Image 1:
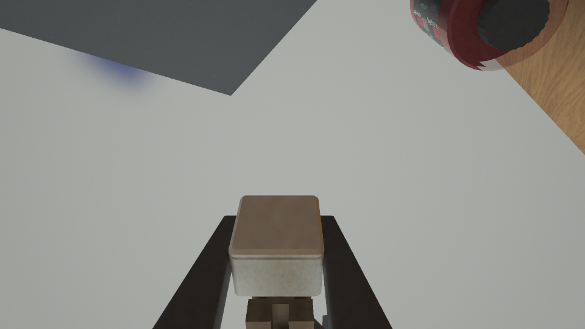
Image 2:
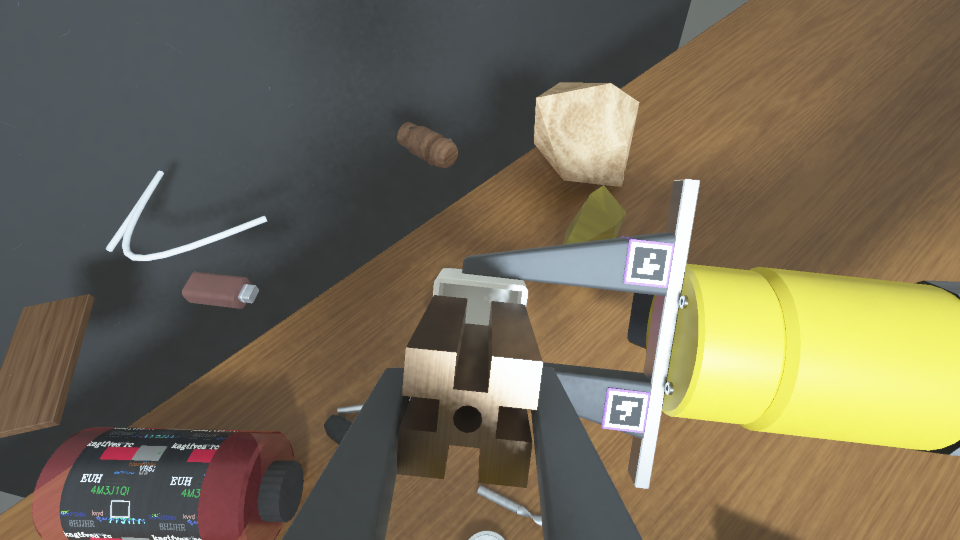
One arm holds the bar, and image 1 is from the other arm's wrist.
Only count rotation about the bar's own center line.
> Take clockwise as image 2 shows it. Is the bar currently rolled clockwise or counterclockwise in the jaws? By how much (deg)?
clockwise, 7°

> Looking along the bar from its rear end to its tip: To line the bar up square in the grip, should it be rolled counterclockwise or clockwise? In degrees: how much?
counterclockwise, 7°

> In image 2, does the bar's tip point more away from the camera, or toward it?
away
